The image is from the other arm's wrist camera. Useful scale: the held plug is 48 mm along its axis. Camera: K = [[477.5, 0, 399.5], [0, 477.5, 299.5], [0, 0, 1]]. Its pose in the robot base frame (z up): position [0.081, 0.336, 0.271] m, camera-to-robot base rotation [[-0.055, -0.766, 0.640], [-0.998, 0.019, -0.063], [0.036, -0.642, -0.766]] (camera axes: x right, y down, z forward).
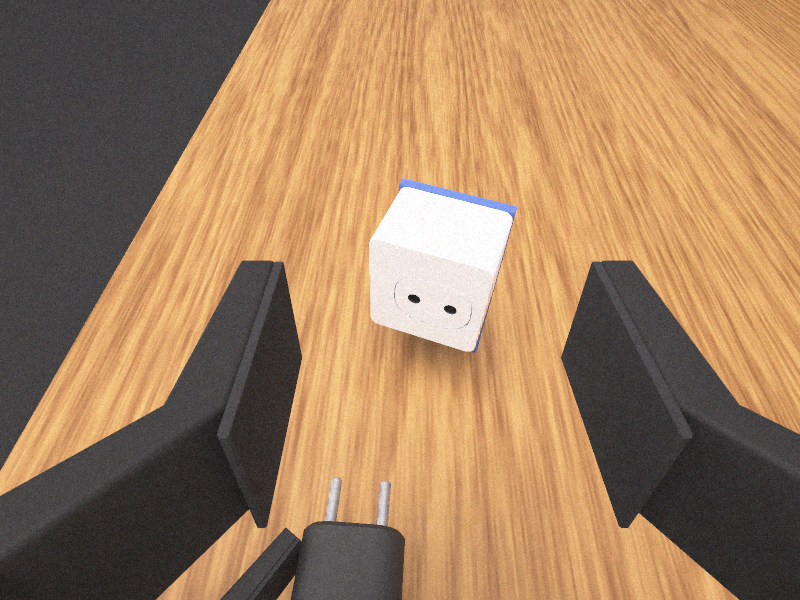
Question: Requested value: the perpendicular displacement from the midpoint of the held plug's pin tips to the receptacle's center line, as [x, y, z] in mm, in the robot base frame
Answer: [0.1, 0.3, 4.3]

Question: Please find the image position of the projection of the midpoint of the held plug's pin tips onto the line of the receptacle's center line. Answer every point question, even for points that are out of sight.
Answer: [359, 476]

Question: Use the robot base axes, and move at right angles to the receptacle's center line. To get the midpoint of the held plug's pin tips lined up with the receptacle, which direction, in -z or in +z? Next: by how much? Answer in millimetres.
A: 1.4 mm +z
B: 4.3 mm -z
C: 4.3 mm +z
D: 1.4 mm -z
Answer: C

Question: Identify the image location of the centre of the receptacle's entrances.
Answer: [432, 304]

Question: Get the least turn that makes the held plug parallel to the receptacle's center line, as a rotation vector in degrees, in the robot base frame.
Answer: [-1, -2, -16]

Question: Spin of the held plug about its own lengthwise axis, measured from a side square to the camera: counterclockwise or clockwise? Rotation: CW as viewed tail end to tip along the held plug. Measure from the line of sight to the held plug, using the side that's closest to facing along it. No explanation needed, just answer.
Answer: counterclockwise

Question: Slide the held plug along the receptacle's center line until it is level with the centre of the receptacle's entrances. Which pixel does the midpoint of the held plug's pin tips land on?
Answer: [431, 309]

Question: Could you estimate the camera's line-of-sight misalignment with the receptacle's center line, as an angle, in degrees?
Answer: 51 deg

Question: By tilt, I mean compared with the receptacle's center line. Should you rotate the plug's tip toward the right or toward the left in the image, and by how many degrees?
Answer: Toward the right, 16°

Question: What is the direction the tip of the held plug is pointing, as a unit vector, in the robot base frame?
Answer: [0.99, -0.12, -0.03]

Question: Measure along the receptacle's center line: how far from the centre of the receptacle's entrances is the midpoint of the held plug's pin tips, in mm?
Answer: 91.5 mm

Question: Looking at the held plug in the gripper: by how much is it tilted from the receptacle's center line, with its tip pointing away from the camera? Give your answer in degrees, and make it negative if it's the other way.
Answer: 4

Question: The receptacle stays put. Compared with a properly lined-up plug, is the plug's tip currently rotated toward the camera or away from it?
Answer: The tip is rotated 4° away from the camera.

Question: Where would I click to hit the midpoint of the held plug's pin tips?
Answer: [361, 480]

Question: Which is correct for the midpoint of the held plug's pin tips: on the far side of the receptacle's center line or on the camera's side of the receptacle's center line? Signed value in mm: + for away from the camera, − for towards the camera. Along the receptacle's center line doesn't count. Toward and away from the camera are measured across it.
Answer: 4.2

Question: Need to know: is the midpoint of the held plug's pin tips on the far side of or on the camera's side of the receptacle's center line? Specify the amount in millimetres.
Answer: far side, 4.2 mm
